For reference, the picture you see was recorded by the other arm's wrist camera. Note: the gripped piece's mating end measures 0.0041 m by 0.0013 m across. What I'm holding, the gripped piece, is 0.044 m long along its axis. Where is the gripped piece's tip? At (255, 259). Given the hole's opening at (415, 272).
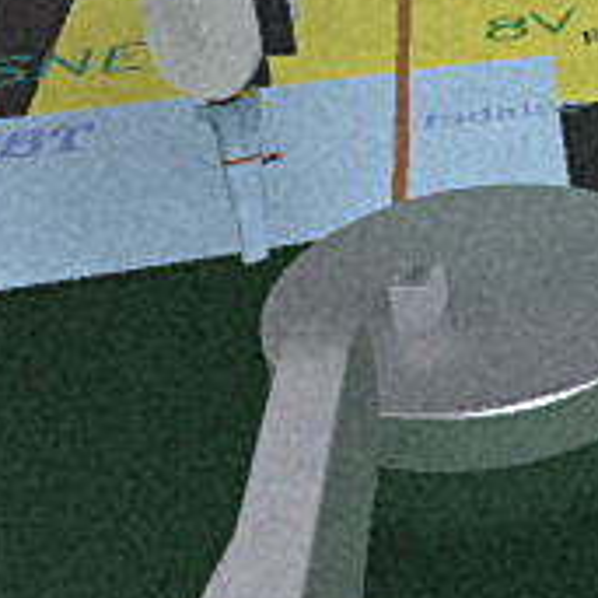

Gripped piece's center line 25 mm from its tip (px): (234, 111)
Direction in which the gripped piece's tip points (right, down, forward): [0.04, 0.94, 0.34]
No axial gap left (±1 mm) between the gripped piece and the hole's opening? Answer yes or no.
Yes
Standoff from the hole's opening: 0.7 mm
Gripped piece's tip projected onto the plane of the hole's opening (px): (256, 263)
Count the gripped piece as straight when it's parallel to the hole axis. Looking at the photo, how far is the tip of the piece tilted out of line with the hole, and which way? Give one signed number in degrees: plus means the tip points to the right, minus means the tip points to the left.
-4°
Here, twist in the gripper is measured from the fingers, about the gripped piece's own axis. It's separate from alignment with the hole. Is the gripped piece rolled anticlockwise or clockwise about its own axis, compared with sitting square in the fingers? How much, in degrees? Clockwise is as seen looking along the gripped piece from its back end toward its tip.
Unclear from this view: probably between 79 degrees clockwise and 17 degrees clockwise. I'd look again from closer, or from another side.
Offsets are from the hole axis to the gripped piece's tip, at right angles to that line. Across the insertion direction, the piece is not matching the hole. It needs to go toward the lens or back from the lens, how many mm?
Toward the lens, 12.5 mm.
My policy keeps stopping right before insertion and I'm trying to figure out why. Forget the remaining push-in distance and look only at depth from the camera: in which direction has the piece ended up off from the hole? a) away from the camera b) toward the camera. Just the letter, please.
a
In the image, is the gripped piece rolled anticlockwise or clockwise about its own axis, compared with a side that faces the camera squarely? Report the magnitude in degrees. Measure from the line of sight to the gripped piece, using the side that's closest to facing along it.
Hard to tell from this view: probably between 17 degrees anticlockwise and 79 degrees anticlockwise. A closer look or another angle would help.
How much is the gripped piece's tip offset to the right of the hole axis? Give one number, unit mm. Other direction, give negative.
-24.1
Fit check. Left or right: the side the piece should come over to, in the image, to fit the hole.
Right
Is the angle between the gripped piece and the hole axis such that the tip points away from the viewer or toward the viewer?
Toward
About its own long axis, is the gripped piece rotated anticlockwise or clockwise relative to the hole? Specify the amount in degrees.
Unclear from this view: probably between 46 degrees clockwise and 16 degrees anticlockwise. I'd look again from closer, or from another side.
